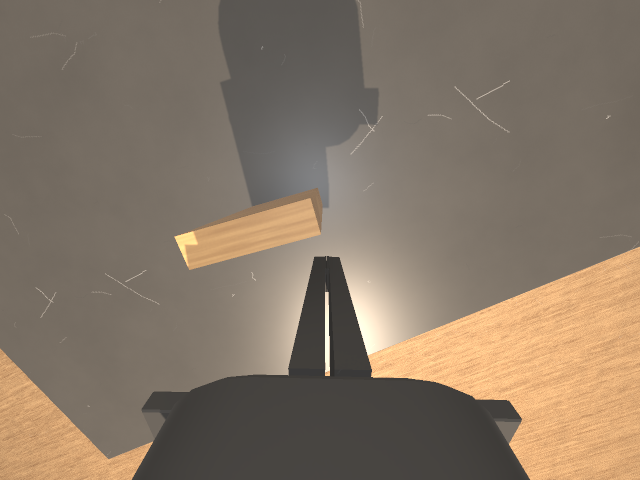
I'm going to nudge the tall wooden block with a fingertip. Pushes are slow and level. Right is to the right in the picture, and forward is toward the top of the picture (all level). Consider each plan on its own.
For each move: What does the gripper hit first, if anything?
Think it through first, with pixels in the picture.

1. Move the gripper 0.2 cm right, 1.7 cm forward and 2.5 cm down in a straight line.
Path of the gripper's tip: [326, 266] to [328, 234]
Height above the table: 5.2 cm to 2.7 cm
Nothing is in the way.
Answer: Nothing

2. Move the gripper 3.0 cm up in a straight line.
Path of the gripper's tip: [326, 266] to [327, 286]
Height above the table: 5.2 cm to 8.2 cm
Nothing is in the way.
Answer: Nothing

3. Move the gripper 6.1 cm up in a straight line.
Path of the gripper's tip: [326, 266] to [327, 318]
Height above the table: 5.2 cm to 11.3 cm
Nothing is in the way.
Answer: Nothing
